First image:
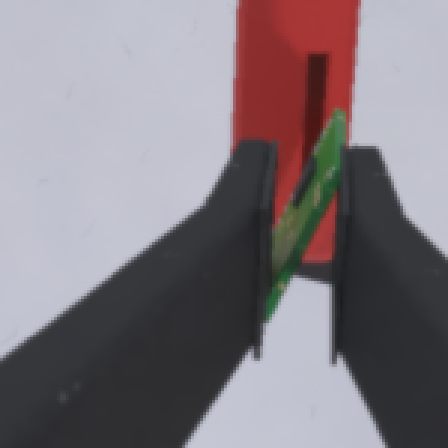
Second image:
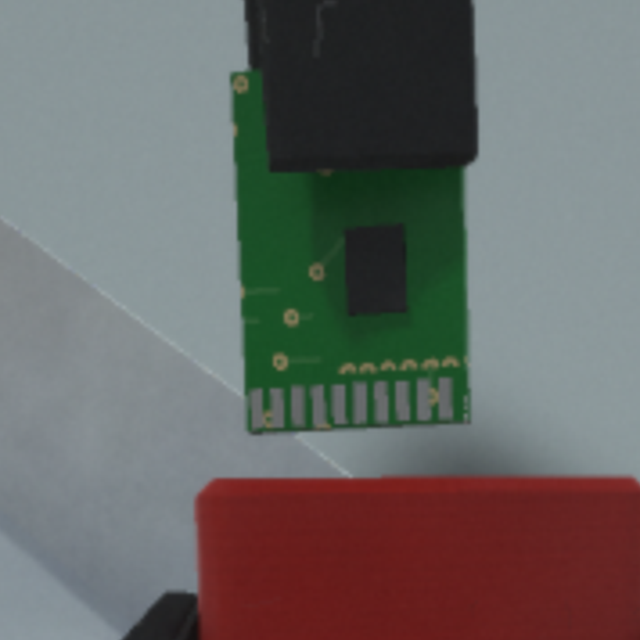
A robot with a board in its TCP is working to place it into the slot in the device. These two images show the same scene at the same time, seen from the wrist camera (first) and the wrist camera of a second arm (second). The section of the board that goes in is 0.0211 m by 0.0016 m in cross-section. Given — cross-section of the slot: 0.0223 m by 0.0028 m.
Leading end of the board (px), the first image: x=307, y=174
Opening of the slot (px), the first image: x=312, y=131
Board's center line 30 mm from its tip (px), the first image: x=300, y=242
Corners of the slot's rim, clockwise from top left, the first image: x=308, y=53, x=327, y=55, x=317, y=206, x=298, y=205
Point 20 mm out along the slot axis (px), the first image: x=310, y=166
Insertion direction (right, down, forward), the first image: [0.05, -0.35, 0.93]
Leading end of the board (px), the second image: x=357, y=428
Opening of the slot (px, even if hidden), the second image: x=413, y=478
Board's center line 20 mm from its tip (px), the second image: x=349, y=202
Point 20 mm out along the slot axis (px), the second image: x=411, y=255
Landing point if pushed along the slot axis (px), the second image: x=358, y=479
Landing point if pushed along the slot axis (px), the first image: x=308, y=166

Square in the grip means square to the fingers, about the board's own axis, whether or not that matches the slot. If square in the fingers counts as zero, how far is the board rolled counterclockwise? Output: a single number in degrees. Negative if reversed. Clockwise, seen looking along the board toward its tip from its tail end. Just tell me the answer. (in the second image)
-22

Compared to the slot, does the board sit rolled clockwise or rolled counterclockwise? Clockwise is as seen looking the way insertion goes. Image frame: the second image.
Clockwise

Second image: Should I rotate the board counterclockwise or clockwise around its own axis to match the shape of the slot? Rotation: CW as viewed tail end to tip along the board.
Counterclockwise

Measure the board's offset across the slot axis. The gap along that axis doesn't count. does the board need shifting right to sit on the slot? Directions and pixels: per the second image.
yes

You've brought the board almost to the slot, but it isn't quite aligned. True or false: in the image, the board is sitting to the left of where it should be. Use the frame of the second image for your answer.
True

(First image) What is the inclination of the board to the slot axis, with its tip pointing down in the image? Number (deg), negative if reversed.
-1
